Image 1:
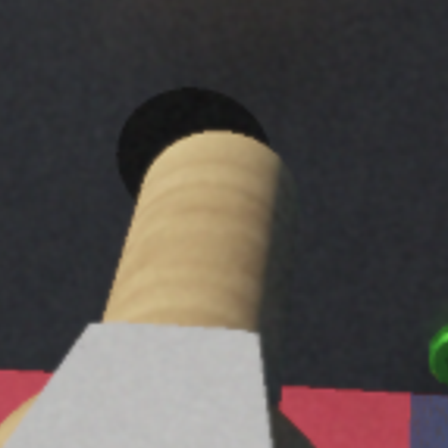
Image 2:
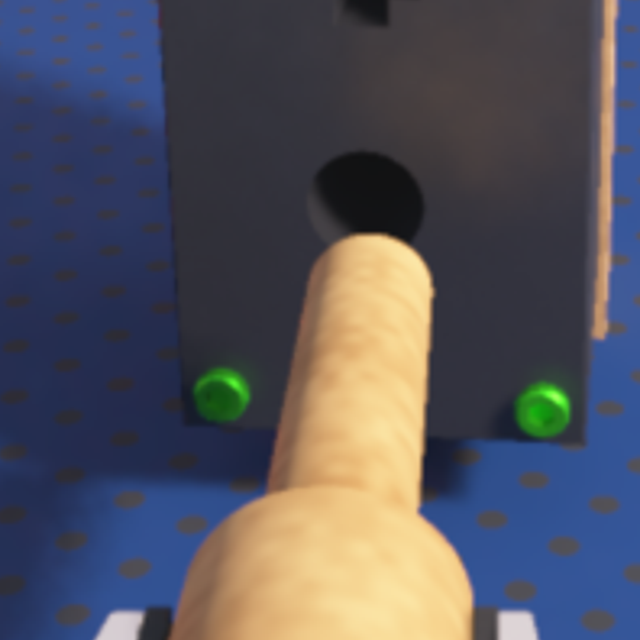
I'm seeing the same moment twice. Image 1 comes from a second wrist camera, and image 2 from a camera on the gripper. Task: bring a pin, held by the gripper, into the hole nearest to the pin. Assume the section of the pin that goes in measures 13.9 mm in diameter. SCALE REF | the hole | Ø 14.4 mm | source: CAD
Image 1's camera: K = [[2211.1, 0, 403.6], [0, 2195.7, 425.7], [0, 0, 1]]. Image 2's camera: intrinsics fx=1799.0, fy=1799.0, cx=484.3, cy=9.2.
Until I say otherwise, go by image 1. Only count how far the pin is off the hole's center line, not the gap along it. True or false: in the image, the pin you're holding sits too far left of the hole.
False

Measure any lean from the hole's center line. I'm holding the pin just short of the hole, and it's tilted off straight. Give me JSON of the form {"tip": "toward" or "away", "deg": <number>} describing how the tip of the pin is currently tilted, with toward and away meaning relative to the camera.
{"tip": "away", "deg": 5}

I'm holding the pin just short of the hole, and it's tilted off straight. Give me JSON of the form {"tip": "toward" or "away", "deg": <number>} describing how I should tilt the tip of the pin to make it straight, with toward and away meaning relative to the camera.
{"tip": "toward", "deg": 5}

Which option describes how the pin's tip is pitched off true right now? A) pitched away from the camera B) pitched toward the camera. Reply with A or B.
A

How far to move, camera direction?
3 mm away from the camera.

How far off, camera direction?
3 mm too close to the camera.

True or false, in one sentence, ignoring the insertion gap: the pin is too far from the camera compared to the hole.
False, it is not too far from the camera.
